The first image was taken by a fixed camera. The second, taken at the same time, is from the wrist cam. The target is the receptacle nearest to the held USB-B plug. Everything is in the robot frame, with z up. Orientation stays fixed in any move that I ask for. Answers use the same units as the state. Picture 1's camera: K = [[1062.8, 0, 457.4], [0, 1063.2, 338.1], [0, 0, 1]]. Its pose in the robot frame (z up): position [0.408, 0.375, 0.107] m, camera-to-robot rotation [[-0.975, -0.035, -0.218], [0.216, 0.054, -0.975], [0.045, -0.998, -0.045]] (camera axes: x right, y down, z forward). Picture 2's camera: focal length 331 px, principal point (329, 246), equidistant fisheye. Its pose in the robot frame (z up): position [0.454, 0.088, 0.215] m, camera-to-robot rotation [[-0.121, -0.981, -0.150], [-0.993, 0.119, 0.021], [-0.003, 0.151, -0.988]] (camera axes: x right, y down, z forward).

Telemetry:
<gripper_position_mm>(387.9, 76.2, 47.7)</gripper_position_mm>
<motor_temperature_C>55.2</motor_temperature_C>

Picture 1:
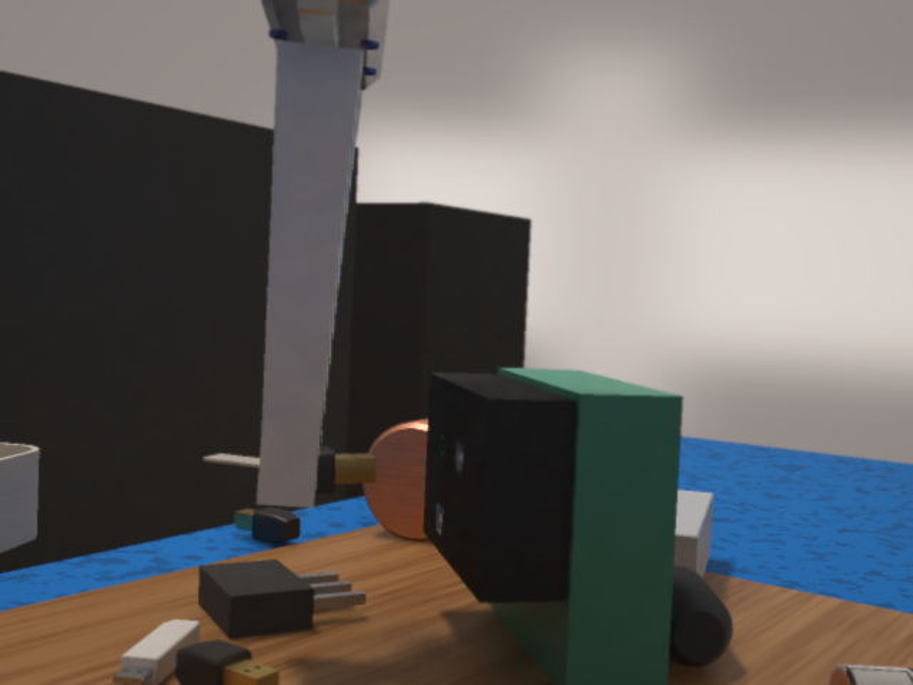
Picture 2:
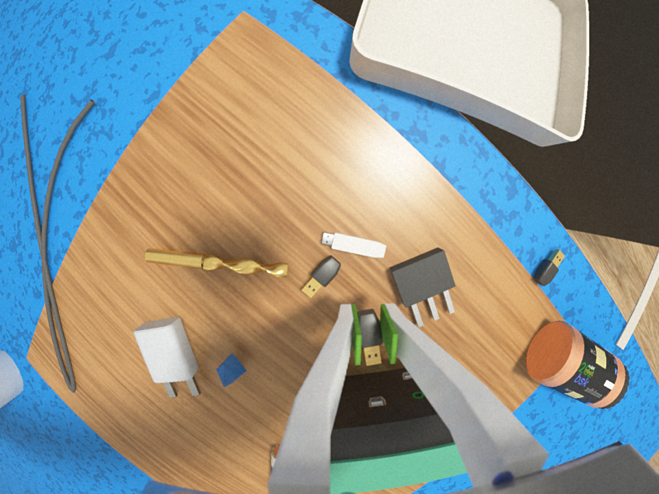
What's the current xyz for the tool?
(387.9, 76.2, 47.7)
